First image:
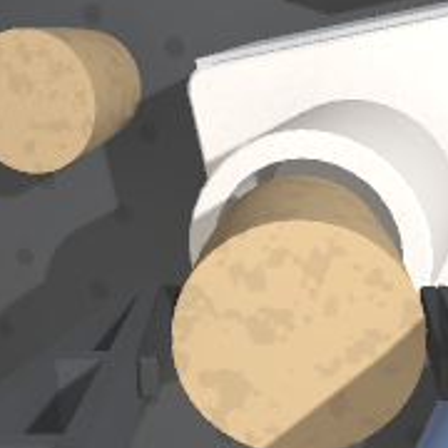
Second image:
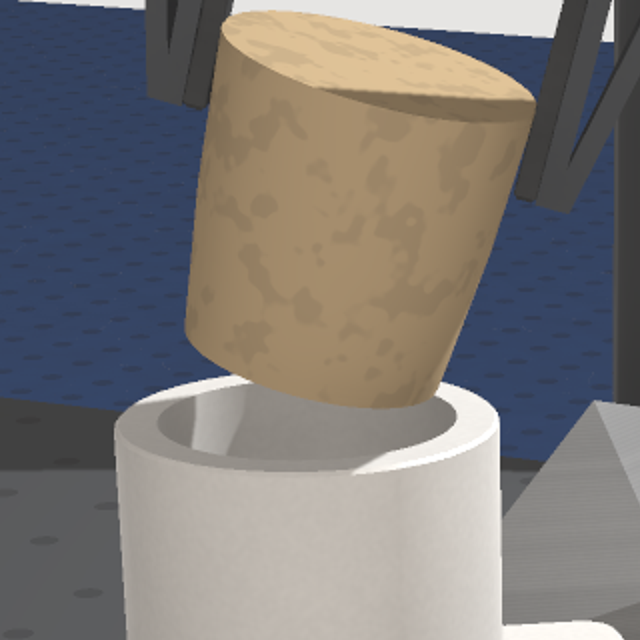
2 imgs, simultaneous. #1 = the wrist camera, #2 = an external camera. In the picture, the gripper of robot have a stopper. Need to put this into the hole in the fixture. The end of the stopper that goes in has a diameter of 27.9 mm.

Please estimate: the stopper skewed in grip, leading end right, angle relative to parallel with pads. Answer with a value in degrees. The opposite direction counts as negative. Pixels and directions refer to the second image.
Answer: 0
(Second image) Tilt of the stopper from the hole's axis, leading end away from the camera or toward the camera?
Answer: Away
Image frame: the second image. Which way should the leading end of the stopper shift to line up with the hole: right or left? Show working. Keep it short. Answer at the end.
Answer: Leading end at x=312, y=355, hole at x=307, y=417
Gap along the axis ≈ 5.9 mm
Pushed straight in, it lands at x=314, y=415
Its miss has a component of 7.1 px right
Scale that way ≈ 10.47 px/mm
Offset = 7.1 / 10.47 = 0.7 mm
So: Left
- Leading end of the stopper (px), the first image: x=299, y=260
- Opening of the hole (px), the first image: x=306, y=255
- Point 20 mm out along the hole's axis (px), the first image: x=266, y=296
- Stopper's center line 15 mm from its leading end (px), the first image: x=299, y=298
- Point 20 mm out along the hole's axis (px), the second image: x=299, y=210
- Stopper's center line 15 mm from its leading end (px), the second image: x=347, y=207
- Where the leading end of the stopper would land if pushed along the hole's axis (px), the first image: x=309, y=249
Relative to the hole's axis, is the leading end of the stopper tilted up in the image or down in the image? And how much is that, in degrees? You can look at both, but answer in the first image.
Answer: Up, 3 degrees
